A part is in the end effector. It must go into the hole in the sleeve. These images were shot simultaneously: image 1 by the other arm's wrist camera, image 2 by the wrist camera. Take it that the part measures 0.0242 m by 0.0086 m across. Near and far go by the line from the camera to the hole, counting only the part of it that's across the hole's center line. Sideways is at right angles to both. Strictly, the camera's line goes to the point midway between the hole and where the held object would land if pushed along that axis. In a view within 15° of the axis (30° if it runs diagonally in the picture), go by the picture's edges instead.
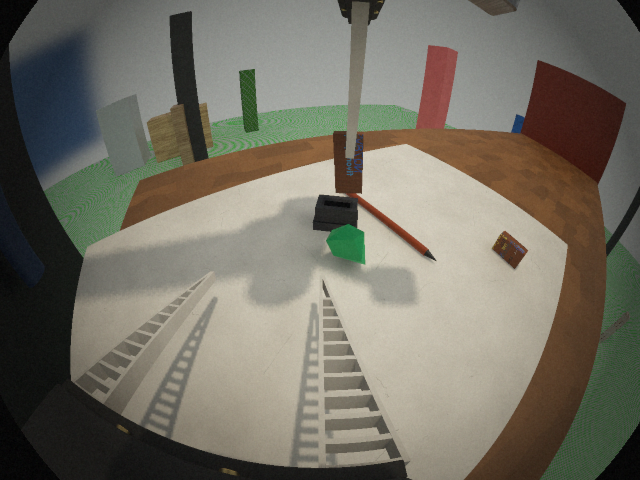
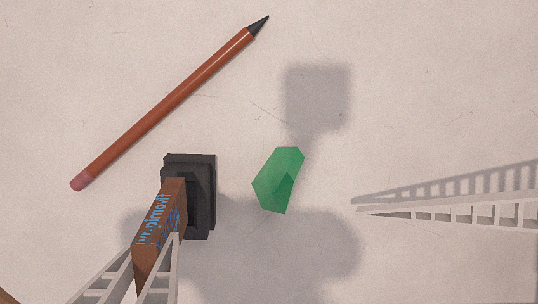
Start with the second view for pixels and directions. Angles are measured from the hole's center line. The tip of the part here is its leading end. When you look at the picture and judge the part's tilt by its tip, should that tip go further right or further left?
The tip should go further right.

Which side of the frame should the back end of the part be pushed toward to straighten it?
Left

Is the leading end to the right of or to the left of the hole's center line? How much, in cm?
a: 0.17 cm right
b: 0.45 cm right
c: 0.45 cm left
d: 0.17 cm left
c

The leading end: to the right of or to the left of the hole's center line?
Left

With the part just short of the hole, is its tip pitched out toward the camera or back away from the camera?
Out toward the camera

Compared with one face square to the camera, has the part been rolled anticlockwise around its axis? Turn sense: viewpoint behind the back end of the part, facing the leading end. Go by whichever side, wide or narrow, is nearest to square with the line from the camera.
Yes

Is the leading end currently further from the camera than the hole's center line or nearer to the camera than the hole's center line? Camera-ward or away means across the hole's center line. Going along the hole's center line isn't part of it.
Nearer
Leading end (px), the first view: [348, 191]
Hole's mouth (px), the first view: [337, 202]
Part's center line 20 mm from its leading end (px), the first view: [348, 171]
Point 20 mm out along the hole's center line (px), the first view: [338, 184]
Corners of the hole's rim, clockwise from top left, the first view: [325, 198], [350, 201], [350, 206], [323, 204]
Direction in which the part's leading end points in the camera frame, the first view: [0.05, 0.76, 0.65]
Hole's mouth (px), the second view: [184, 206]
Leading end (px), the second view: [177, 199]
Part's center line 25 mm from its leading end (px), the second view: [166, 227]
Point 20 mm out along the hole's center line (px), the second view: [176, 223]
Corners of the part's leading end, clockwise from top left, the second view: [166, 176], [184, 176], [188, 221], [170, 221]
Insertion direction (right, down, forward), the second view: [-0.03, -0.27, 0.96]
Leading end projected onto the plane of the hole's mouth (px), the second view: [183, 188]
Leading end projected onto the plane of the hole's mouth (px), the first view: [347, 203]

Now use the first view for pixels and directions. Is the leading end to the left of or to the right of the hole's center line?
Right
